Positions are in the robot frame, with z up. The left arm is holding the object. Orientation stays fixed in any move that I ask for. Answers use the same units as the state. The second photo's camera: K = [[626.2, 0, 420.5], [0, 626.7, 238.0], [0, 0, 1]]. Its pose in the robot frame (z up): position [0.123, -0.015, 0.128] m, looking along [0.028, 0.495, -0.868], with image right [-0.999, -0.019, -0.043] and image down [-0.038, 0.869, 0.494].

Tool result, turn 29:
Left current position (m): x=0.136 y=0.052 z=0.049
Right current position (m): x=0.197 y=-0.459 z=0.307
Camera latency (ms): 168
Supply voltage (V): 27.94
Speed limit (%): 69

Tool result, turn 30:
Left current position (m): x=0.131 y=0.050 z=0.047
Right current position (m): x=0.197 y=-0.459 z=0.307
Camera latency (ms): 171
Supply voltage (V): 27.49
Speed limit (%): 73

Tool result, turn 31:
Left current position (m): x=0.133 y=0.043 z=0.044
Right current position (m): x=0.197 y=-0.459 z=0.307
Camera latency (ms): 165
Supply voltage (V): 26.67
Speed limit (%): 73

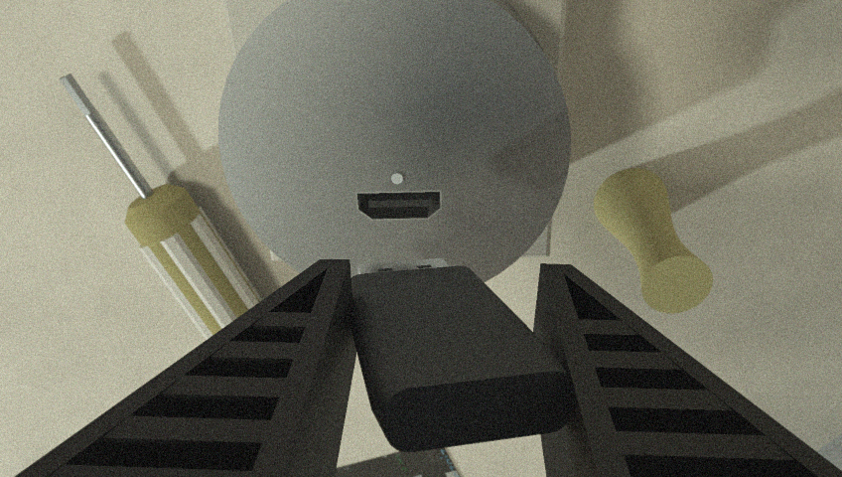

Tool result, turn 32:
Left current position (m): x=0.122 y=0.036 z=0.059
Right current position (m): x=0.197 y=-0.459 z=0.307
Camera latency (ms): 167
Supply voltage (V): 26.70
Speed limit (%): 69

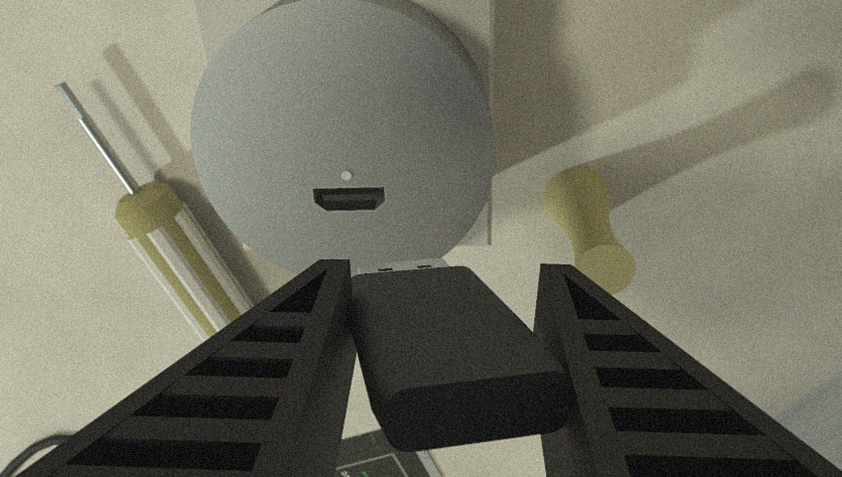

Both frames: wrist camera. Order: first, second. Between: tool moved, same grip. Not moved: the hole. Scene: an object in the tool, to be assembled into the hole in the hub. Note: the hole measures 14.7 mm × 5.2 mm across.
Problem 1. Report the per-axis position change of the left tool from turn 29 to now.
x=-0.014 y=-0.016 z=0.010
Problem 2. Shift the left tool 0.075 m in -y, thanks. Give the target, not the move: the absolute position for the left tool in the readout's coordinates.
x=0.122 y=-0.039 z=0.059
